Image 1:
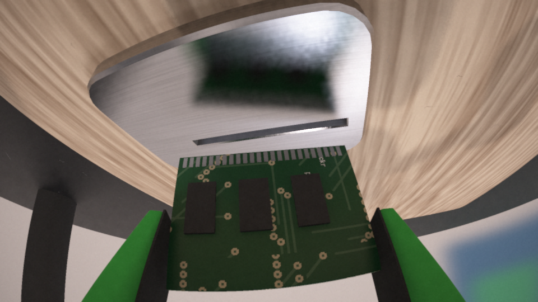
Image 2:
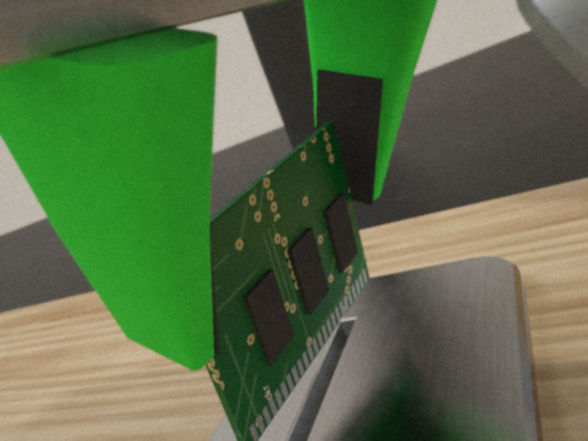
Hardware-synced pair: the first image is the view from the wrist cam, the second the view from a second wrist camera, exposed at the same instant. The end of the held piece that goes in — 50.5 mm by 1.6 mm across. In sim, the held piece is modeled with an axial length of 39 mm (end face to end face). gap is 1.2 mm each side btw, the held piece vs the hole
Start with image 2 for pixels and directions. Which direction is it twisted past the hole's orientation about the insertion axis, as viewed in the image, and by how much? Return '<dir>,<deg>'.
clockwise,14

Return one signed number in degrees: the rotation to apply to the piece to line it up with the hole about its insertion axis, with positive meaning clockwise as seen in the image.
-14

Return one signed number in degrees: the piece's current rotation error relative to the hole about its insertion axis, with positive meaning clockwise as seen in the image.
14

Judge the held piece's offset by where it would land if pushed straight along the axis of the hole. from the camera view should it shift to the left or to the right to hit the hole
to the left

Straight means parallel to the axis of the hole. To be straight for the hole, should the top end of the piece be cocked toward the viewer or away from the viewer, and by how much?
Away from the viewer, 11°

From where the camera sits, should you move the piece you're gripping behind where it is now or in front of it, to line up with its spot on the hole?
Behind

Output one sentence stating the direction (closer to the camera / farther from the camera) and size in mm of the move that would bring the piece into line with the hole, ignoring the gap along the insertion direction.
Move it 1.5 mm farther from the camera.

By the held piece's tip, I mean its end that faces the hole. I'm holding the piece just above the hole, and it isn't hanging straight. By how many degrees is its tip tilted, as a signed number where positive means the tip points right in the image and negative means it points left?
-4°
